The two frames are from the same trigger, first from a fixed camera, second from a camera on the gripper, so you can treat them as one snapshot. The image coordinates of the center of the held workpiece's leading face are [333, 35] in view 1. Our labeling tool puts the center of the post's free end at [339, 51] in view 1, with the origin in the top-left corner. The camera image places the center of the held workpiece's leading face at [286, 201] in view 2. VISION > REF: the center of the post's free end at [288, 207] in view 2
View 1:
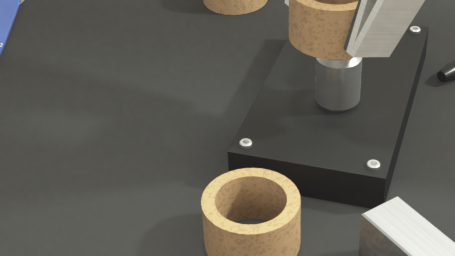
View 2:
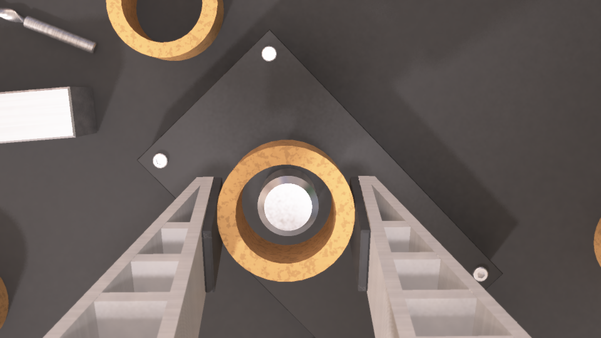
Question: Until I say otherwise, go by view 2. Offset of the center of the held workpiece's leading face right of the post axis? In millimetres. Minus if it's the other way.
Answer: 0
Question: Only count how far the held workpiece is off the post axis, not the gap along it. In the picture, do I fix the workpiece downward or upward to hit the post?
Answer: Fix it downward in the picture.
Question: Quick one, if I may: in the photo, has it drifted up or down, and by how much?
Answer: Up, 3 mm
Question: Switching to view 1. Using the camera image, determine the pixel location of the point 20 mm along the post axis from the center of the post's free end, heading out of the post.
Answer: [340, 5]
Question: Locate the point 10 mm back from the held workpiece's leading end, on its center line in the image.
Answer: [334, 12]
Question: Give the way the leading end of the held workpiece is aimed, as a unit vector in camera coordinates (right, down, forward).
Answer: [0.04, 0.80, 0.60]
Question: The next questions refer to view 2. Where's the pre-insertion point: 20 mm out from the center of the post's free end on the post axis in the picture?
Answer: [287, 220]
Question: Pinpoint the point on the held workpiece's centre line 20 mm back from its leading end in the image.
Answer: [285, 214]
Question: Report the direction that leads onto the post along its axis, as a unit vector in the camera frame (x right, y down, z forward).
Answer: [-0.02, -0.11, 0.99]
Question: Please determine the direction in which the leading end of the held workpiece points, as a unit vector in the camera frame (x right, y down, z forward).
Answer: [-0.01, -0.12, 0.99]
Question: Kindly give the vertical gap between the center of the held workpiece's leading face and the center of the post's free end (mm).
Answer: 8 mm
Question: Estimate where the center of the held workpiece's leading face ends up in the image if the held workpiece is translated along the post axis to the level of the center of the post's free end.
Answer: [286, 196]
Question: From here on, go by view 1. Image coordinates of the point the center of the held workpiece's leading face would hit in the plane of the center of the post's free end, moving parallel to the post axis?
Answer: [332, 54]
